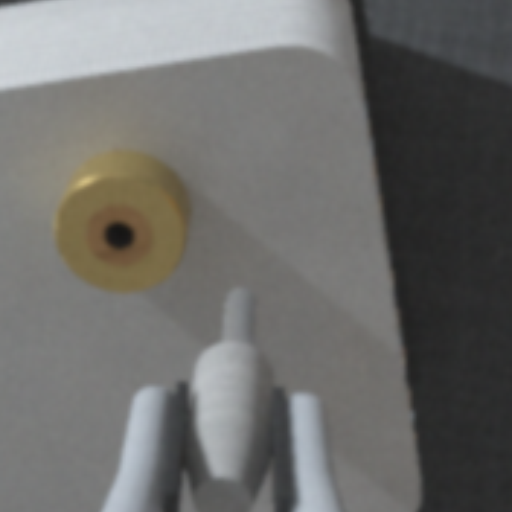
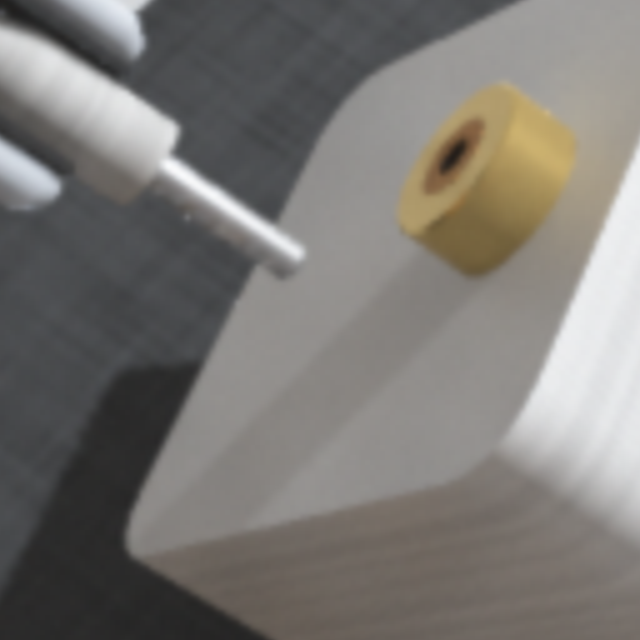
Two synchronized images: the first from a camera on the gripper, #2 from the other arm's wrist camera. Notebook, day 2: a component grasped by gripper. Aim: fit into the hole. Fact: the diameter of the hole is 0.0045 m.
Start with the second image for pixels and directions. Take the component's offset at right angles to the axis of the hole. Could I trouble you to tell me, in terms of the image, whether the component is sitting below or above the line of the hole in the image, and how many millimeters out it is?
Below, 18 mm

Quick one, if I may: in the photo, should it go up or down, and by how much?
Up, 18 mm
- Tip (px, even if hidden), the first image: [241, 298]
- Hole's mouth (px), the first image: [119, 235]
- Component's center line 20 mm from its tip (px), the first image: [233, 385]
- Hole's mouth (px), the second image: [453, 156]
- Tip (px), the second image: [296, 265]
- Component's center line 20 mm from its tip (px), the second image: [130, 153]
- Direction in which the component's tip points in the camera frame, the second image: [0.73, 0.55, 0.41]
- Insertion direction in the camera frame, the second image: [0.73, 0.55, 0.41]
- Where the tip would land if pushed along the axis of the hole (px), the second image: [350, 302]
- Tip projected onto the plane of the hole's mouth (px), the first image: [244, 273]

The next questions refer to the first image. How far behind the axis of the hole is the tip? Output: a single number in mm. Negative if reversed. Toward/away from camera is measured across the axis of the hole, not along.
2

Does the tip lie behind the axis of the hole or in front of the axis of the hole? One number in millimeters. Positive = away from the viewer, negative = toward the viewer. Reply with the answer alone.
2
